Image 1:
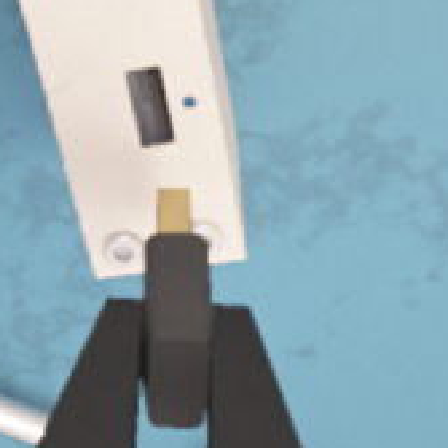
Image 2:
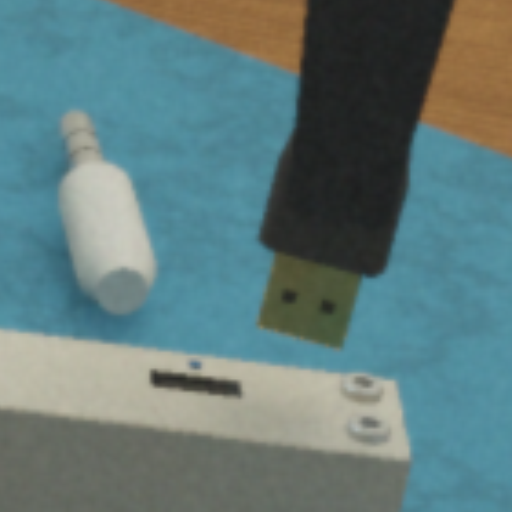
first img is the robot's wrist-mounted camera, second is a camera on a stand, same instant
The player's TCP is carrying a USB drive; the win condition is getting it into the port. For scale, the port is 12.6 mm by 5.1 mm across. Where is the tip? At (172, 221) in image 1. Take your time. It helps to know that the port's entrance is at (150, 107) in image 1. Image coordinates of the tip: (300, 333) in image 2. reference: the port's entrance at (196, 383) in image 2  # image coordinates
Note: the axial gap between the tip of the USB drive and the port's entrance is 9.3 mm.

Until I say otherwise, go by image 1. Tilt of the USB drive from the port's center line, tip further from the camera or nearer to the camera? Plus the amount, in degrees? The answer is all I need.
nearer, 3 degrees

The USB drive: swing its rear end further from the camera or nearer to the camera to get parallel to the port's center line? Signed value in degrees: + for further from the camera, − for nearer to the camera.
-3

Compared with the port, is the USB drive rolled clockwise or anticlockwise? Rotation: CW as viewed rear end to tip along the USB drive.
clockwise

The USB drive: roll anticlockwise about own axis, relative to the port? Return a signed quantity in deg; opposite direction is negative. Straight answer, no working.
-12

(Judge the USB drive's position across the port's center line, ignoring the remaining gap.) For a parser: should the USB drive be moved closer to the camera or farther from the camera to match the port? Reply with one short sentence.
It should be moved closer to the camera.

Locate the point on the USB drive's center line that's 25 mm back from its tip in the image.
(176, 355)

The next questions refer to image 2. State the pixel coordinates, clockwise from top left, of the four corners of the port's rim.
(149, 369), (241, 381), (243, 398), (150, 386)

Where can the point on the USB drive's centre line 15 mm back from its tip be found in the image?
(327, 233)

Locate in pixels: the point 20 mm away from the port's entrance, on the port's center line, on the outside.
(220, 251)

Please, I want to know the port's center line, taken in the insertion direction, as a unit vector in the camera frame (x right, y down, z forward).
[-0.13, 0.89, 0.45]

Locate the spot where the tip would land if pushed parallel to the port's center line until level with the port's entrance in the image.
(288, 393)

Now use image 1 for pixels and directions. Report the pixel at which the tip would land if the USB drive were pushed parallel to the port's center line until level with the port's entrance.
(172, 182)

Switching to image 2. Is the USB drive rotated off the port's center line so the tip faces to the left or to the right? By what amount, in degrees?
left, 3 degrees

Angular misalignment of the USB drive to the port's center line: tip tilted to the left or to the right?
left
